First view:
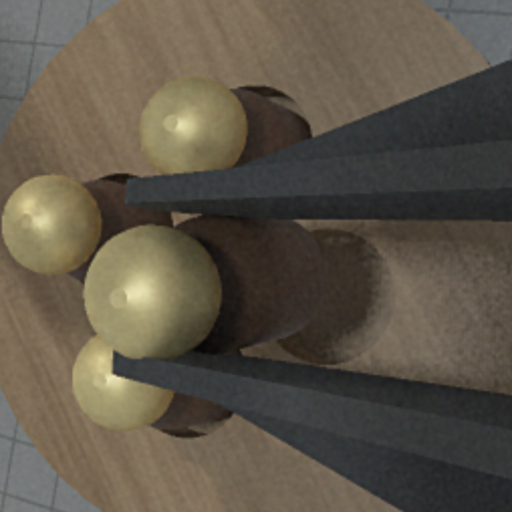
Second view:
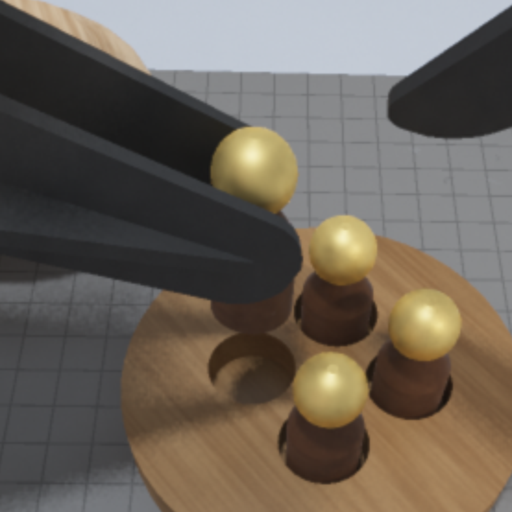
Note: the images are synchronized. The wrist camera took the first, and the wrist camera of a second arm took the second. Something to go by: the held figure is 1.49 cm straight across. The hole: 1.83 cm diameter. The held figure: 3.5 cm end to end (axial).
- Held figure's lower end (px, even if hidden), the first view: (266, 276)
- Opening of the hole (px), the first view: (325, 296)
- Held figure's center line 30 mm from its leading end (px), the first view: (144, 294)
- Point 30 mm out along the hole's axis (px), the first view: (244, 289)
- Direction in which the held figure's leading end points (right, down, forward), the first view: [0.57, -0.09, 0.82]
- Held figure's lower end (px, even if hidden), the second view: (251, 305)
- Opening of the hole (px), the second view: (251, 367)
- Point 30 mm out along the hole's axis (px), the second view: (248, 270)
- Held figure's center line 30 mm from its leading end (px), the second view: (254, 164)
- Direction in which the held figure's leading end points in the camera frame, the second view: [-0.06, 0.56, 0.83]
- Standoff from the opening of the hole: 22.4 mm
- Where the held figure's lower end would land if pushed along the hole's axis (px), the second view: (253, 374)
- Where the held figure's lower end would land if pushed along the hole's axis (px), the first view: (324, 283)
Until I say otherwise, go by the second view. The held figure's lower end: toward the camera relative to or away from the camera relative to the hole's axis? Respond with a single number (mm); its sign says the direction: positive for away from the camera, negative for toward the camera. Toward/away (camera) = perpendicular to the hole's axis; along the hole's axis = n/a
-1.8
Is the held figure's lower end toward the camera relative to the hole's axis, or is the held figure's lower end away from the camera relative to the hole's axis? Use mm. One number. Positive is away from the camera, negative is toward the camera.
-1.8
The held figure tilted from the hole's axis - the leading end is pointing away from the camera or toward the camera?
Toward
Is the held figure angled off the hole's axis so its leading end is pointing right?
No
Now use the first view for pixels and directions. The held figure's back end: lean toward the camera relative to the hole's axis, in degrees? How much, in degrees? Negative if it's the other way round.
-2
